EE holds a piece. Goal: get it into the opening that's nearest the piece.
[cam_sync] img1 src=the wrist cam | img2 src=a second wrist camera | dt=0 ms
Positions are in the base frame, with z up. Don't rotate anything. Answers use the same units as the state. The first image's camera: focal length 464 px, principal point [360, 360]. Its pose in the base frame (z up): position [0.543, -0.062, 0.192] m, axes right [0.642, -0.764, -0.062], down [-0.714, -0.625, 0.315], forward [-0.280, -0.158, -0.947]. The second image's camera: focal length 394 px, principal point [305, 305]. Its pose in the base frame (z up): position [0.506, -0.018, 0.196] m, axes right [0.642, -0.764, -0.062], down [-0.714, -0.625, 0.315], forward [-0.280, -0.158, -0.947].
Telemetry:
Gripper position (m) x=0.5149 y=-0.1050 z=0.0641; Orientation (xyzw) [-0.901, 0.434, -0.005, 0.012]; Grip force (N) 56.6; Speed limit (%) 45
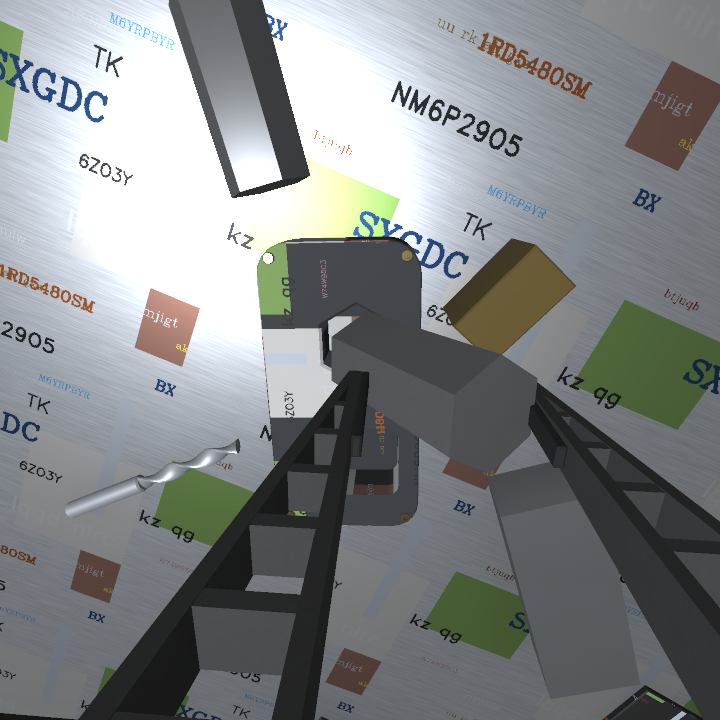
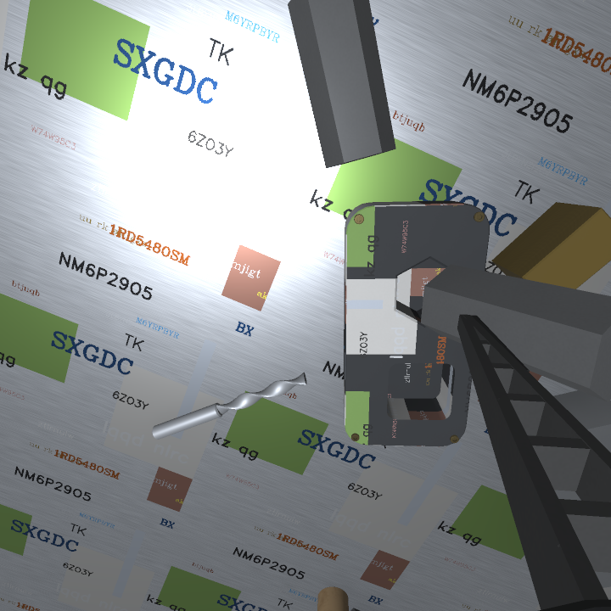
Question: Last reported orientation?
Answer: [-0.901, 0.434, -0.005, 0.012]

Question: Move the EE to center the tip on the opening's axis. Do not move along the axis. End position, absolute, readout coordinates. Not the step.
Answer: x=0.5115 y=-0.1027 z=0.0641

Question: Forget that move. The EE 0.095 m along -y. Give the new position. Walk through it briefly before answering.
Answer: Now at x=0.5149 y=-0.1050 z=0.0641
Move by x=0.0000 y=-0.0950 z=0.0000
x: 0.5149 + 0.0000 = 0.5149
y: -0.1050 - 0.0950 = -0.2000
z: 0.0641 + 0.0000 = 0.0641
So: x=0.5149 y=-0.2000 z=0.0641
